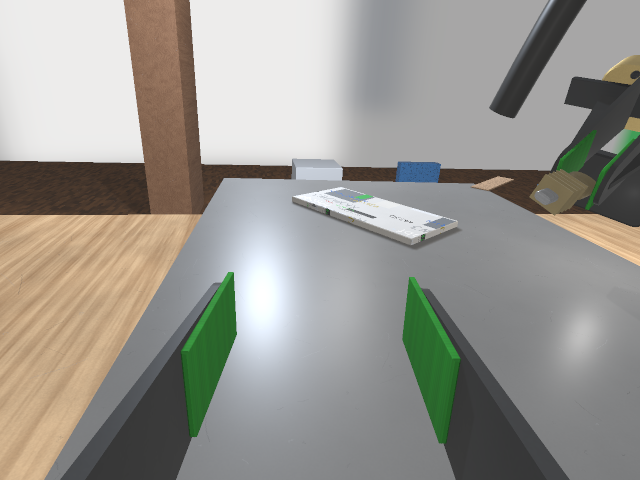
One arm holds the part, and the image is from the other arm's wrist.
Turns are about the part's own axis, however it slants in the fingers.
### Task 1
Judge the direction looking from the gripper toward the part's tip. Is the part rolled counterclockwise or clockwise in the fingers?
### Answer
counterclockwise
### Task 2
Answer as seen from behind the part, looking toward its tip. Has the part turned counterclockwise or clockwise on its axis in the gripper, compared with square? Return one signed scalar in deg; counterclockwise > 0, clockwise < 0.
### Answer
14
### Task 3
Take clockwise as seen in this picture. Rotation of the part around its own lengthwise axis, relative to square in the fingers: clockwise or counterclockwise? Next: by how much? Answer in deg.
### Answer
clockwise, 14°
